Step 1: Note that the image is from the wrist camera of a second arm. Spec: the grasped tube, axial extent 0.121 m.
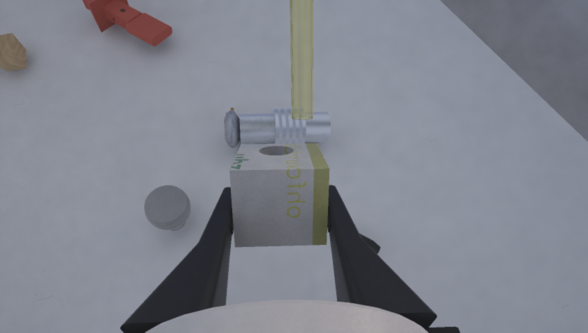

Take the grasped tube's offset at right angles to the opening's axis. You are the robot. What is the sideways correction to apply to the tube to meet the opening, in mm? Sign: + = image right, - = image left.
-12 mm

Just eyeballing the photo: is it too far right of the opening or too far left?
It's too far right.

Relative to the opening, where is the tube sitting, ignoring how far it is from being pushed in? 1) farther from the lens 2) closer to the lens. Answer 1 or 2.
1

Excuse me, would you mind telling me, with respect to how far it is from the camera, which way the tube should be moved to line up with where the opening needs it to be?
Nearer the camera

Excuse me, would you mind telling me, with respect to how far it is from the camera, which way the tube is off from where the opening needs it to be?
Too far from the camera
